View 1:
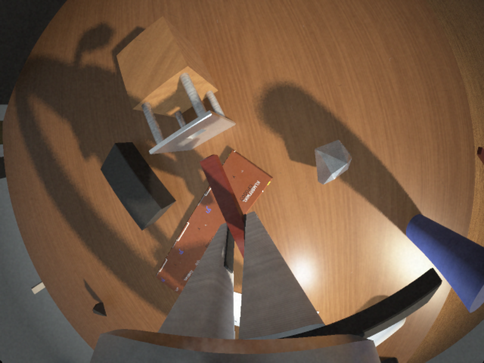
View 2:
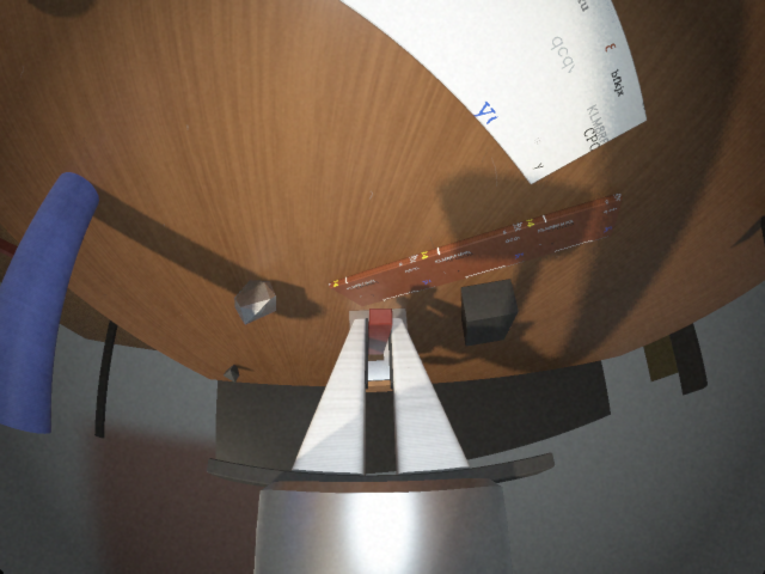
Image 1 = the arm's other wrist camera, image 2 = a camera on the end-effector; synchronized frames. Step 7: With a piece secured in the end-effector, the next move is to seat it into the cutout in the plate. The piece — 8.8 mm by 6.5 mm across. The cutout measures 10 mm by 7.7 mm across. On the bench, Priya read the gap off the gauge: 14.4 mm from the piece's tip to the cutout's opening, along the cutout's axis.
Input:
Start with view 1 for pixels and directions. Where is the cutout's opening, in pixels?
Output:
(196, 134)
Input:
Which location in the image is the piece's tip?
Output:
(208, 157)
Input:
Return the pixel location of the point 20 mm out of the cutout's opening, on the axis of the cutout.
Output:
(212, 166)
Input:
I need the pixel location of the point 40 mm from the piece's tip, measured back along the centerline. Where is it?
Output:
(238, 225)
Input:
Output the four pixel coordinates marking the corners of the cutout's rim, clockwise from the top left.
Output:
(186, 138), (201, 129), (206, 129), (192, 138)
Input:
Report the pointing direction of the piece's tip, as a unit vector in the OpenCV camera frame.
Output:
[-0.40, -0.92, -0.03]
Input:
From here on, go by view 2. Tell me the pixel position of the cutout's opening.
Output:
(376, 354)
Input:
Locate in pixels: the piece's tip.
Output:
(375, 349)
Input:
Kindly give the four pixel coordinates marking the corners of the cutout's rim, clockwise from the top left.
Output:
(367, 349), (383, 348), (384, 360), (368, 361)
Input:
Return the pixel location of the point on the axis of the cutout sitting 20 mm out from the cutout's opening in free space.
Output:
(375, 347)
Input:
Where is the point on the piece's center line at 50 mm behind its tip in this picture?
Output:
(379, 327)
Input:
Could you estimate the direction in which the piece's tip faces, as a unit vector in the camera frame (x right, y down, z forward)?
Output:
[-0.05, 0.40, 0.92]
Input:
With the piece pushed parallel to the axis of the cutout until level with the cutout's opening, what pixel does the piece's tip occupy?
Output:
(375, 354)
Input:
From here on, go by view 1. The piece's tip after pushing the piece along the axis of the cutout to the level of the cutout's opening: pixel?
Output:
(197, 134)
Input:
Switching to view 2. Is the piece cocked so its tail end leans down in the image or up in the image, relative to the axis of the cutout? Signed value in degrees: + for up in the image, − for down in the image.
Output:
-3
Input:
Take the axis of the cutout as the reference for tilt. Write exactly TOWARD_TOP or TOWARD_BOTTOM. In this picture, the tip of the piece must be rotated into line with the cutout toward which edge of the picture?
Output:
TOWARD_BOTTOM
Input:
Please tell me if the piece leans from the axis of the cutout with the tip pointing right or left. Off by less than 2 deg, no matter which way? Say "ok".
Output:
left
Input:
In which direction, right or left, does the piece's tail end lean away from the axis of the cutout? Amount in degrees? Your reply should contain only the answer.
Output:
right, 2 deg
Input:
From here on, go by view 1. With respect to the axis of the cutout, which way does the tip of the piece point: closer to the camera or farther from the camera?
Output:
farther
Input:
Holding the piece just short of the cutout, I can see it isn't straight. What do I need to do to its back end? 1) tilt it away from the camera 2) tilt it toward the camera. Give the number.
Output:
1
